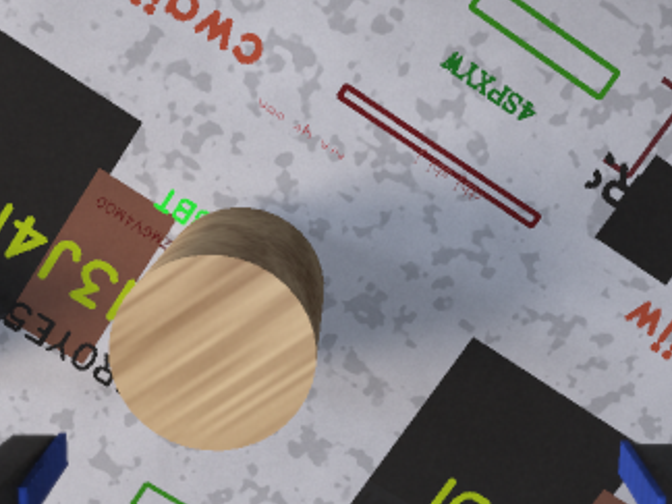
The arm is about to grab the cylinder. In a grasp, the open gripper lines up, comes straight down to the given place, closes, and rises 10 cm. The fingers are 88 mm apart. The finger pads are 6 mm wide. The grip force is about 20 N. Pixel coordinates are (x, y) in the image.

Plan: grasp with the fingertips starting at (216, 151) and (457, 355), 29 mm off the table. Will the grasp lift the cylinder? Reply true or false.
false
